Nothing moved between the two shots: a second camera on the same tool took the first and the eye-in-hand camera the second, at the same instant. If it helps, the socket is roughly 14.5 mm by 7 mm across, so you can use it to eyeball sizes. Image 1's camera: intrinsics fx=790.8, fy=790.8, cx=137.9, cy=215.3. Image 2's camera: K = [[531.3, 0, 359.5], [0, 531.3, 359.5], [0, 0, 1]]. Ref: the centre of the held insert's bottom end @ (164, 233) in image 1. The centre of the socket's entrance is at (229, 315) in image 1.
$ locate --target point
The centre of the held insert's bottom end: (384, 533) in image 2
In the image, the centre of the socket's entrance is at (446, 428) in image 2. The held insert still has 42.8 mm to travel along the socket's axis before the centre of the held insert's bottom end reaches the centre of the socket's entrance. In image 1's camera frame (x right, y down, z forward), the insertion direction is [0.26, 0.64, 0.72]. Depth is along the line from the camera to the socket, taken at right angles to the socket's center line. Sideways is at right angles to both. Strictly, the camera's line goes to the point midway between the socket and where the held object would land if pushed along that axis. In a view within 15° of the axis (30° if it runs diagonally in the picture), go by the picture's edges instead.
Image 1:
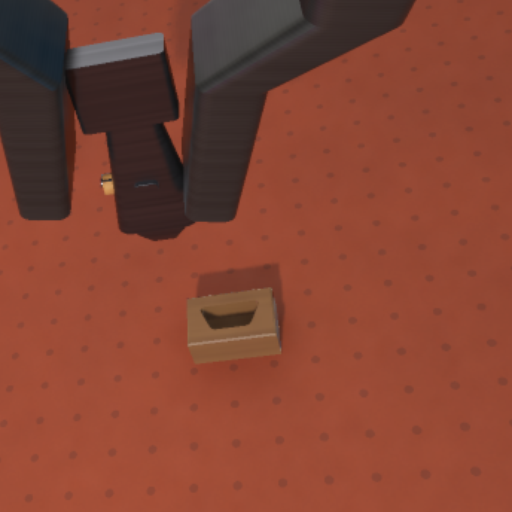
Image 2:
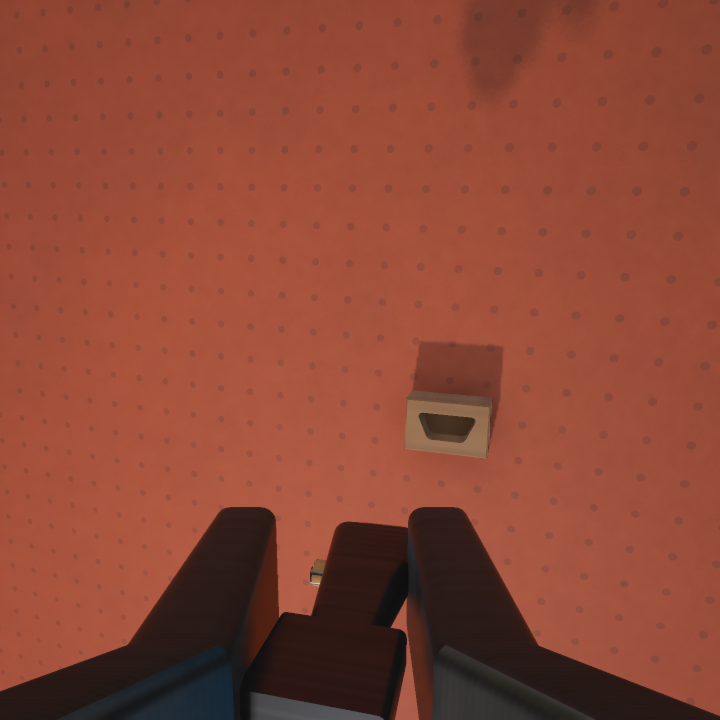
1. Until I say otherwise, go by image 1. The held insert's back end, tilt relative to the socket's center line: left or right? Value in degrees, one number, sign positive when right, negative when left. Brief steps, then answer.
Tip at (164, 233)
30 mm back along its center line: (131, 119)
If it were straight, that would be at (122, 123)
The difference has a component of 10.0 px right
At about 5.81 px/mm, that's 10.0 / 5.81 = 1.7 mm
Its back end leans asin(1.7 / 30) = 3° that way, so its tip points left
Answer: +3
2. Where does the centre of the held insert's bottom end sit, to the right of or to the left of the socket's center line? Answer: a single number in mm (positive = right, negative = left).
-7.5
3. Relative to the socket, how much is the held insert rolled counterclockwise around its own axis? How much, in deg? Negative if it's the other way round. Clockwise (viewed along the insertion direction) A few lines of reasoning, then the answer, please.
Across its tip, its midline runs from (146, 235) to (182, 230)
Matched to the socket, that would run from (146, 235) to (182, 231)
So it's rolled about 2° counterclockwise
Answer: +2
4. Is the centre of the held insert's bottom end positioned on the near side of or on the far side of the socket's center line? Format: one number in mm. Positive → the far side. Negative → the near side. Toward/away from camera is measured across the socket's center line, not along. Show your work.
Image 1: tip at (164, 233), socket at (229, 315)
Image 2: tip at (384, 533), socket at (446, 428)
Let g be the gap along the axis, d the offset away from image 1's camera, and s the offset to the right in image 1
s ≈ -7.5 mm
In image 1 it looks 19.3 mm out along the axis: 0.58 g + 0.82 d + 0.03 s = 19.3
In image 2 it looks 22.3 mm out along the axis: 0.31 g - 0.8 d - 0.52 s = 22.3
Solving: g = 42.8 mm, d = -6.4 mm
Answer: -6.4
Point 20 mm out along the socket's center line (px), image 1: (213, 266)
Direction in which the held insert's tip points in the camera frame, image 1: [0.21, 0.67, 0.71]
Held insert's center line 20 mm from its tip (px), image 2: (359, 594)
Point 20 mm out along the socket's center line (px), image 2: (434, 454)
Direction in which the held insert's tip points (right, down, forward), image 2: [0.23, -0.14, 0.96]
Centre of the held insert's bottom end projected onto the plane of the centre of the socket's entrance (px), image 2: (422, 455)
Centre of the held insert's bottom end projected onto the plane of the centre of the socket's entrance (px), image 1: (207, 346)
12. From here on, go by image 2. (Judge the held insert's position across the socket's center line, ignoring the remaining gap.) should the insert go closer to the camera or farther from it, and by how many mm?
closer to the camera, 9.4 mm
